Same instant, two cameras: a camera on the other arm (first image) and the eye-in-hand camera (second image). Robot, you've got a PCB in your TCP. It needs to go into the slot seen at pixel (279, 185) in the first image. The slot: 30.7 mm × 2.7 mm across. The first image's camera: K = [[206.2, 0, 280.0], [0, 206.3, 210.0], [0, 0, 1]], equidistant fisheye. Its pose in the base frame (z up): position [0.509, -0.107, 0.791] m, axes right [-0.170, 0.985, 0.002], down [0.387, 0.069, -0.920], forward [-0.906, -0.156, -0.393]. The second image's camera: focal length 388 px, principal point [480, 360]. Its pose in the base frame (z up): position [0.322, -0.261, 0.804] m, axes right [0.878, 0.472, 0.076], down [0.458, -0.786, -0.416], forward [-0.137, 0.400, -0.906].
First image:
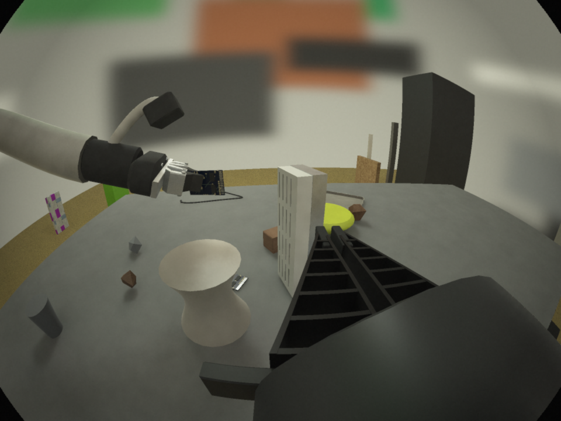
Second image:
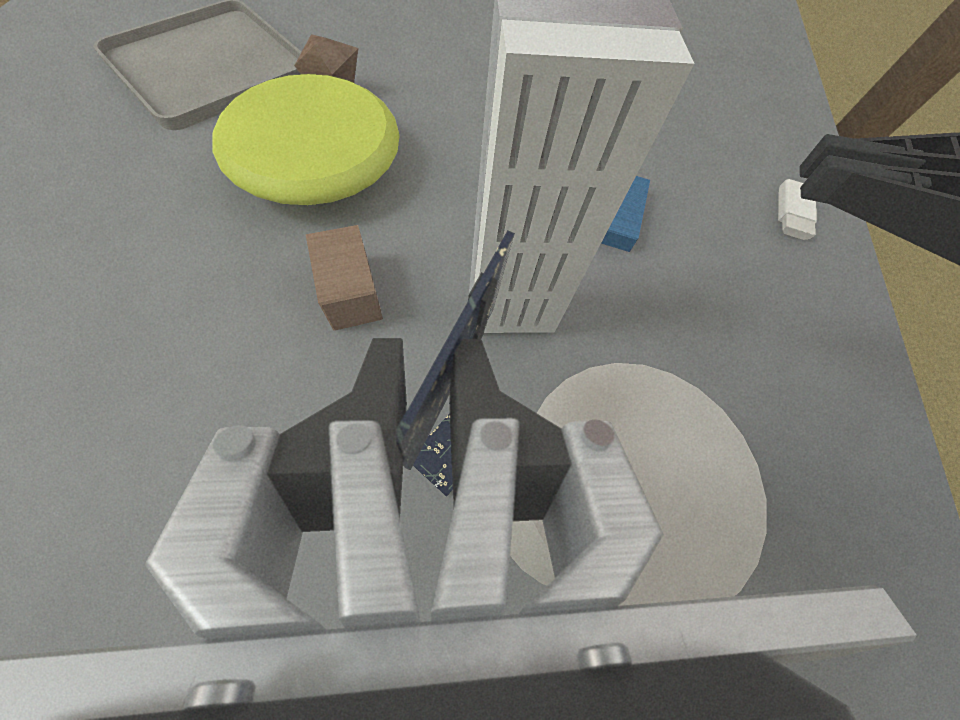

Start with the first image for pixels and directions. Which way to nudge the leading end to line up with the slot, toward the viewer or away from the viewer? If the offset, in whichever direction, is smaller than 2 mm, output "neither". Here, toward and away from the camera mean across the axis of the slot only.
Toward
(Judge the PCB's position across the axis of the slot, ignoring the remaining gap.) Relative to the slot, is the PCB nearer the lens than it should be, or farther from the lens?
Farther
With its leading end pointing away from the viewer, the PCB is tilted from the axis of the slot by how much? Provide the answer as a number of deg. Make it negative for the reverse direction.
-26
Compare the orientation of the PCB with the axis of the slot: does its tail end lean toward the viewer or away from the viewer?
Away
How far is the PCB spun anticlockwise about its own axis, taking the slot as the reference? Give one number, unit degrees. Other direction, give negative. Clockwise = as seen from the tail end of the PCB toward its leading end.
-2
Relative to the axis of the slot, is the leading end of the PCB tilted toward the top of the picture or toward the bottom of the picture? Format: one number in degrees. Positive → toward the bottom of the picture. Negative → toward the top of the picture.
7
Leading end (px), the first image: [223, 182]
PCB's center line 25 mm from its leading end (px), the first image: [203, 182]
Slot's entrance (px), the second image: [519, 126]
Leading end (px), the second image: [499, 275]
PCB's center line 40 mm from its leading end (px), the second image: [418, 428]
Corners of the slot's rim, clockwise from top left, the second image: [523, 74], [533, 75], [515, 168], [508, 168]
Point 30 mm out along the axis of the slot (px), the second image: [528, 196]
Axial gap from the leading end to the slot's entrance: 62.8 mm
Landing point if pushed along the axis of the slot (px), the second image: [484, 103]
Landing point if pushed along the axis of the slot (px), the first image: [276, 177]
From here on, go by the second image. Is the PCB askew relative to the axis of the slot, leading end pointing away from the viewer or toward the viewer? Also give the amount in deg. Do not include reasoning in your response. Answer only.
Away, 6 degrees
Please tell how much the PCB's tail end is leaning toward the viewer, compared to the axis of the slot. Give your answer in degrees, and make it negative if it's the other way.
6
